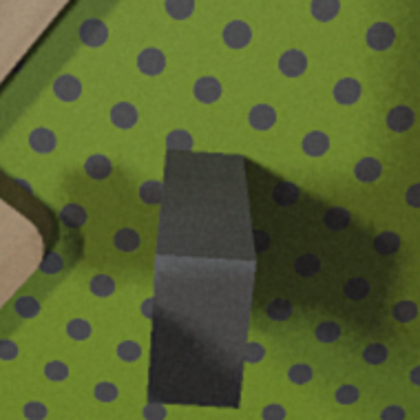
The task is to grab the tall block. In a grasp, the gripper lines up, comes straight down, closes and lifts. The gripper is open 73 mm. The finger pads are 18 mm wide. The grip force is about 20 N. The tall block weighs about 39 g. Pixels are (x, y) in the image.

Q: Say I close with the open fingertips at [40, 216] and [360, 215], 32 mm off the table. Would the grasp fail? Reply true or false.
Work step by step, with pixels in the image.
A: Way in: clear.
The fingers overlap it by 28 mm from their tips.
Width at the pads: 20 mm
Once gripped, the pads press on it head-on.
Weight: about 39 g
Center of mass: [199, 266], 14 mm horizontally from the middle of where it's gripped
The pads can hold that.
Answer: false
